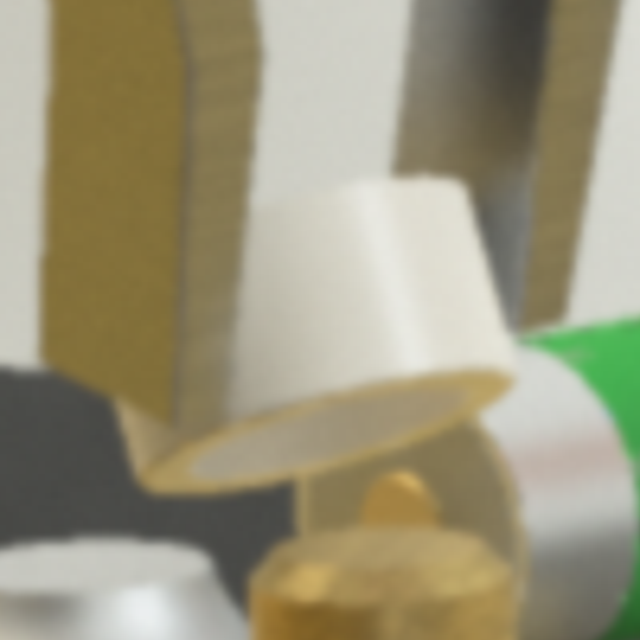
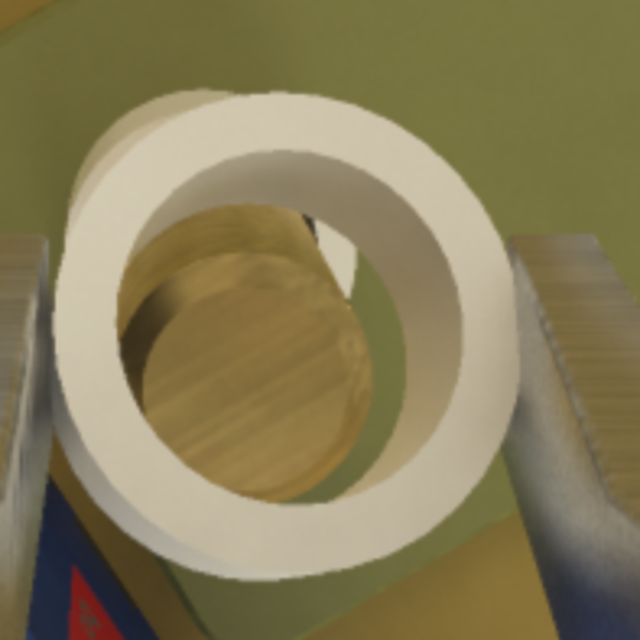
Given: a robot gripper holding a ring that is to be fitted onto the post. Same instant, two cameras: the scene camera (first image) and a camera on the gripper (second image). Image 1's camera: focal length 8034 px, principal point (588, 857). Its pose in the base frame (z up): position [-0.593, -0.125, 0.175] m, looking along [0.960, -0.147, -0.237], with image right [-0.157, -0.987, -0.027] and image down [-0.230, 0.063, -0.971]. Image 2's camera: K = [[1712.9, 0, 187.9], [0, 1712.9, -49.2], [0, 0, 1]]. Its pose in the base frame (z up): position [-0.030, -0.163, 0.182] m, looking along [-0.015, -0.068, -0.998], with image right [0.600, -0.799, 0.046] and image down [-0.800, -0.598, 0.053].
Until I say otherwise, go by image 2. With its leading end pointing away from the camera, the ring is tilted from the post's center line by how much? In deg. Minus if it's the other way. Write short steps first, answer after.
Leading end at (254, 356)
10 mm back along its center line: (280, 331)
If it were straight, that would be at (268, 406)
The difference has a component of 63.4 px toward the camera
At about 16.64 px/mm, that's 63.4 / 16.64 = 3.8 mm
Its tail end leans asin(3.8 / 10) = 22° that way, so its leading end points away from the camera
Answer: 22

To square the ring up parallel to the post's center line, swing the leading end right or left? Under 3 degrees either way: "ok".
Right

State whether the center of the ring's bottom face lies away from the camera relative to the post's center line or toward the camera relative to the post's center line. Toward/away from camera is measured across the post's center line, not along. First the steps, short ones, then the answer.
Image 2: leading end at (254, 356), post at (245, 389)
Image 1: leading end at (329, 433), post at (379, 547)
Let g be the gap along the axis, d the offset away from image 2's camera, and s the offset to the right in image 2
s ≈ 1.1 mm
In image 2 it looks -1.8 mm out along the axis: 0.31 g + 0.95 d - 0.01 s = -1.8
In image 1 it looks 8.0 mm out along the axis: 0.98 g - 0.1 d + 0.17 s = 8.0
Solving: g = 7.5 mm, d = -4.3 mm
Answer: Toward

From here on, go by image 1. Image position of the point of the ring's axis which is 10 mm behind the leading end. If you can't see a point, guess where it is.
(291, 296)

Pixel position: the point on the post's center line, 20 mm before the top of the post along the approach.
(369, 260)

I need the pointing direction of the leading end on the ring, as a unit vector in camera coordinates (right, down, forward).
[0.27, 0.96, -0.12]

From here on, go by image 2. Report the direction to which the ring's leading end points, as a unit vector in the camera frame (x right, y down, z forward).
[-0.12, 0.37, 0.92]

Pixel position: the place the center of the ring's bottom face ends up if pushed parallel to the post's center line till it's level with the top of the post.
(245, 325)

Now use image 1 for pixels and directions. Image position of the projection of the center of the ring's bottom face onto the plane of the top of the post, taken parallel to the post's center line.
(333, 540)
